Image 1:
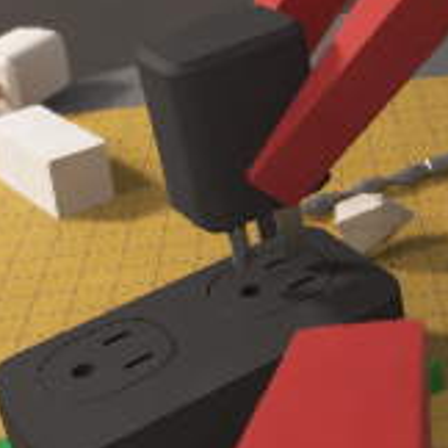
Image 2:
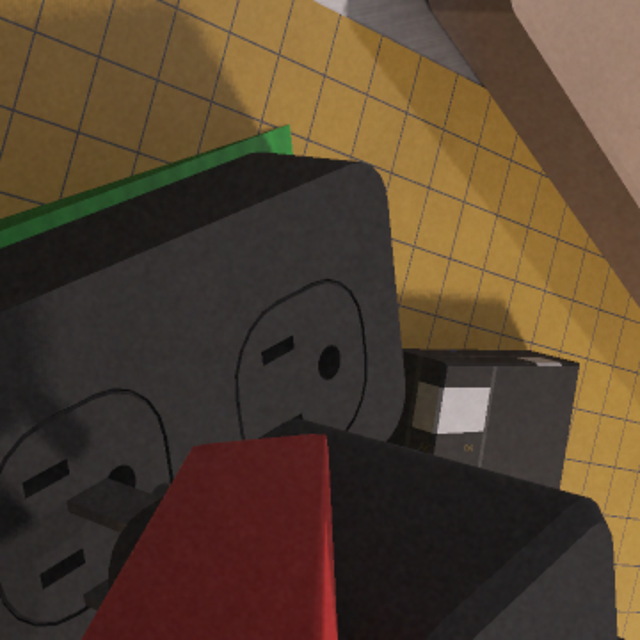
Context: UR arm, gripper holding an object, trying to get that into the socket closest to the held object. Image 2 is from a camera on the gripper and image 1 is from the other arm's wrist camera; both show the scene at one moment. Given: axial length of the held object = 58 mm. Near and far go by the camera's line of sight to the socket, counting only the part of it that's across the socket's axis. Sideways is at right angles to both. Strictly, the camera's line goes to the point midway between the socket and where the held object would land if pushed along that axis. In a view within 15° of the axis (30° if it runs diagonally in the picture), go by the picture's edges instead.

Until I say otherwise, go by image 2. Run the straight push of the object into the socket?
Yes. It's lined up and straight, so slide it straight in.

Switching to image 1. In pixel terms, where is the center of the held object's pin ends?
(265, 254)

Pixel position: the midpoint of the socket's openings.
(271, 280)

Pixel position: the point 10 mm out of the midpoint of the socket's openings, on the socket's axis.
(264, 245)

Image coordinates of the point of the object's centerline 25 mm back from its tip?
(245, 163)

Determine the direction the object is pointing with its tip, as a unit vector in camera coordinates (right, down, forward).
[0.15, 0.91, 0.39]

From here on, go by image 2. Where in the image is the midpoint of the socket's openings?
(86, 505)

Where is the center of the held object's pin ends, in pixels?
(125, 521)

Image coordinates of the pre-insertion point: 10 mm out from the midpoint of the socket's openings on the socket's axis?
(139, 526)

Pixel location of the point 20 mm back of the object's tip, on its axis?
(242, 566)

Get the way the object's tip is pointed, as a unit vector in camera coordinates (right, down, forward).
[-0.75, -0.11, 0.65]

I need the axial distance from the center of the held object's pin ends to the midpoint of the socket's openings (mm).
7.3

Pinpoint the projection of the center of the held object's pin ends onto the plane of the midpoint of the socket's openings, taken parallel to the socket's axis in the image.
(86, 506)

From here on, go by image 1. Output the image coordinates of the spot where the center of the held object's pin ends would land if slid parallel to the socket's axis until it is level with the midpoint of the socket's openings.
(271, 280)
